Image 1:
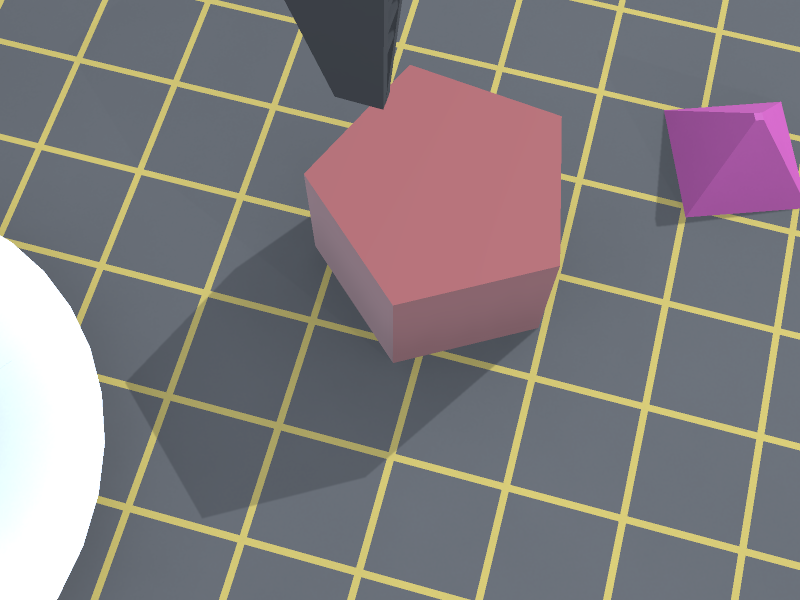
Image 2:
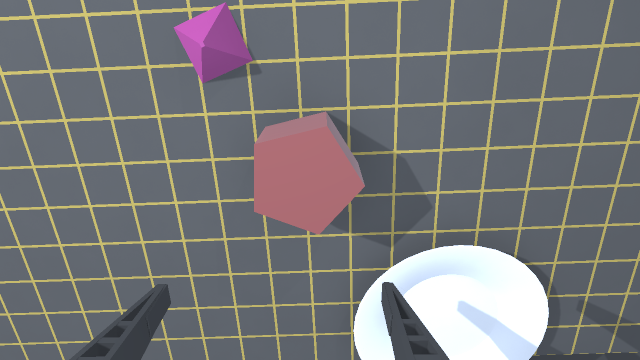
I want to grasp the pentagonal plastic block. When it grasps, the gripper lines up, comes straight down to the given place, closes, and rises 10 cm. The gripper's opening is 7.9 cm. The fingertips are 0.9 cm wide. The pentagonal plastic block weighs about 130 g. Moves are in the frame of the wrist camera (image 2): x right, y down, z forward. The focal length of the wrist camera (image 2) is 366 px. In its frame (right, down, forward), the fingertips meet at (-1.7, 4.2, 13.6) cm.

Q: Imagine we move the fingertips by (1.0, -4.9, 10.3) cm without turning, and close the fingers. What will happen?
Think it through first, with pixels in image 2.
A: Open fingertips: (249, 169) and (370, 168)
Their height above the table: 2.2 cm
Way in: clear.
The fingers overlap it by 2.3 cm from their tips.
Width at the pads: 6.5 cm
Once gripped, the pads press on it head-on.
Weight: about 130 g
Center of mass: (305, 169), 0.5 cm horizontally from the middle of where it's gripped
The pads can hold that.
Answer: It's held firmly, and lifts cleanly.

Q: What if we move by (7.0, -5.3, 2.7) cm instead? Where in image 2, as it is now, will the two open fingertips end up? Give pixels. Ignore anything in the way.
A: (350, 155) and (527, 153)

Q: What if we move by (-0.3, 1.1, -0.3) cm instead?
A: (156, 327) and (373, 325)

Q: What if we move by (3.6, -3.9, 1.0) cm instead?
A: (270, 187) and (469, 185)

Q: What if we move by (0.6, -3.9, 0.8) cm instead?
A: (194, 188) and (394, 186)

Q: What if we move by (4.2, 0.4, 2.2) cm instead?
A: (286, 288) and (470, 286)

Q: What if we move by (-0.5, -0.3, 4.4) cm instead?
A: (196, 260) and (357, 259)

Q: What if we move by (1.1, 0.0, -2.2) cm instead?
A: (177, 315) and (430, 313)
